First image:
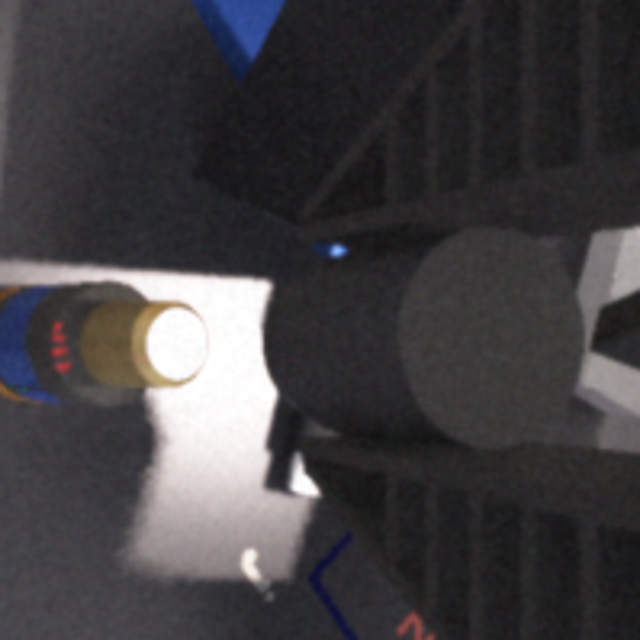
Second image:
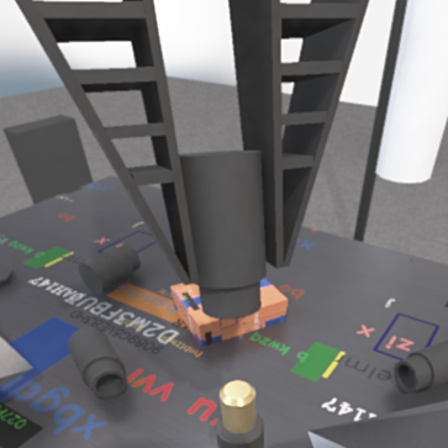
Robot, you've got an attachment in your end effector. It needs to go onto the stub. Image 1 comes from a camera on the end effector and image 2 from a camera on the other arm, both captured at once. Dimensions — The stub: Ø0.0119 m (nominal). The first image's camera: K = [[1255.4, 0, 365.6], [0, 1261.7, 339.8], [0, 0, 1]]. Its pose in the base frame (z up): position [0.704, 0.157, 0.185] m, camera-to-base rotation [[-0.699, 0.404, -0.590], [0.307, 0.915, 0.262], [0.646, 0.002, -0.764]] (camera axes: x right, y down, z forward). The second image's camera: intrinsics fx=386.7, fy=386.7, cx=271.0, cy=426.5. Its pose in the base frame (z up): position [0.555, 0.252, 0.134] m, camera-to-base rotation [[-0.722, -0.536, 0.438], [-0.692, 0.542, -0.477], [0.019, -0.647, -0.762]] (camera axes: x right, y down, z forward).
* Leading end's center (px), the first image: (325, 345)
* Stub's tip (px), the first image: (178, 344)
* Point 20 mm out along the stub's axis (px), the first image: (268, 344)
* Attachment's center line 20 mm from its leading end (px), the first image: (414, 340)
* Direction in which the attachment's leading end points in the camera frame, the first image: [-0.46, 0.02, 0.89]
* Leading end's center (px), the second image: (231, 308)
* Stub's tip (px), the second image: (237, 389)
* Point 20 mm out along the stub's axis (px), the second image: (234, 340)
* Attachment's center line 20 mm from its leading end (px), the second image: (223, 226)
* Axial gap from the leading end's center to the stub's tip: 3.07 cm
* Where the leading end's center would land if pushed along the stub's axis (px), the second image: (237, 390)
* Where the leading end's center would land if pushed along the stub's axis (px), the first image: (179, 344)
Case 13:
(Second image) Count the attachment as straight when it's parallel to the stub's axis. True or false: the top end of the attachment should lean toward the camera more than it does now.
True
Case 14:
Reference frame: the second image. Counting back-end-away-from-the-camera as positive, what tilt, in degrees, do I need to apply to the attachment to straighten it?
-13 degrees
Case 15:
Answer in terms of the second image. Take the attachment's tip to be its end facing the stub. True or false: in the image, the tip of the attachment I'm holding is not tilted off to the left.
True
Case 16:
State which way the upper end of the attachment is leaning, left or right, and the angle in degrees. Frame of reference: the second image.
Left, 2 degrees
